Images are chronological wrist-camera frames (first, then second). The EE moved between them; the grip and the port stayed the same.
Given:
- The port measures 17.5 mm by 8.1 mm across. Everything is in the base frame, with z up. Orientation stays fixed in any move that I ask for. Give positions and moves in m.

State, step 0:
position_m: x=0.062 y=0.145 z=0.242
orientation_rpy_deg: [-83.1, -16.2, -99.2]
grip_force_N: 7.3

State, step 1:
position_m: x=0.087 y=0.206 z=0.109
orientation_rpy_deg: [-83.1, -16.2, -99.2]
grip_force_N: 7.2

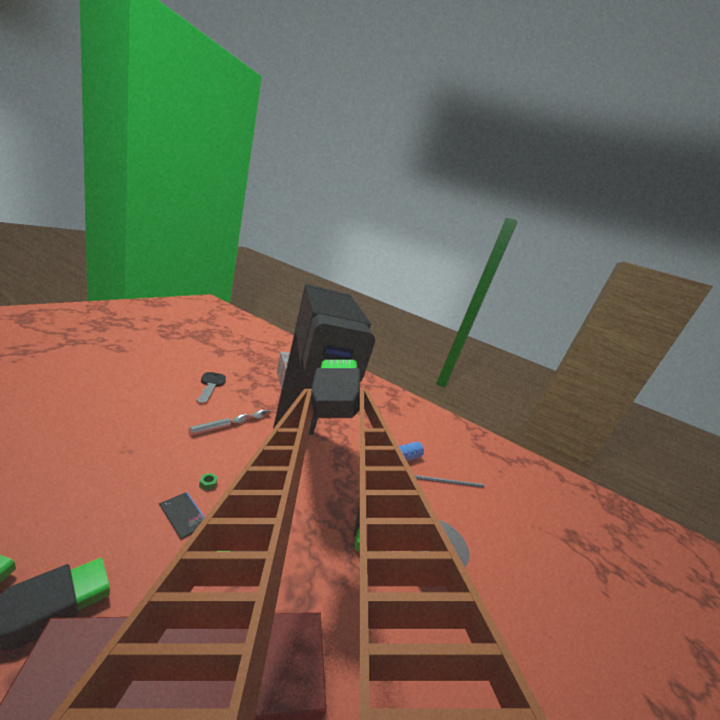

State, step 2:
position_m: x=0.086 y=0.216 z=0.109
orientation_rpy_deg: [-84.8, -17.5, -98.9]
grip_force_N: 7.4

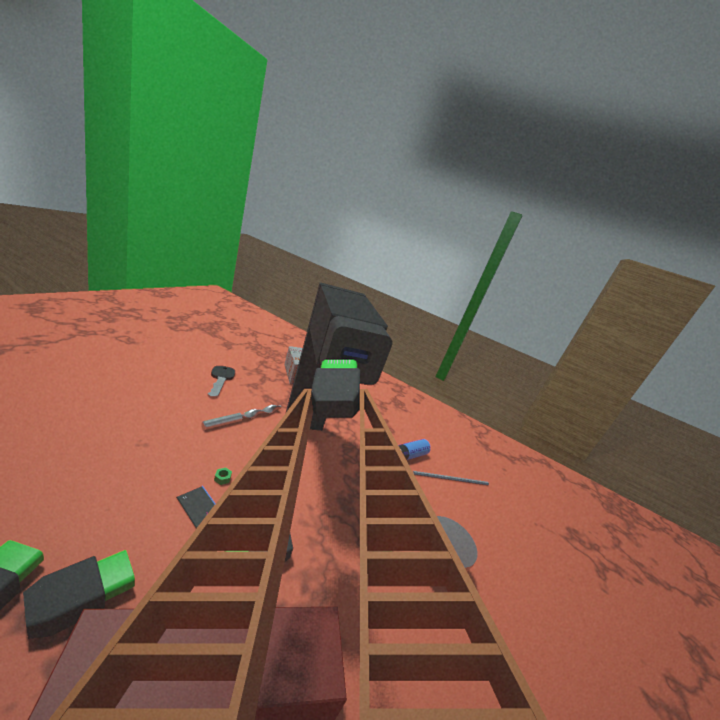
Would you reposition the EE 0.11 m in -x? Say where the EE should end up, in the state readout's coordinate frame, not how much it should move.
x=-0.024 y=0.216 z=0.109
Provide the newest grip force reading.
7.4 N
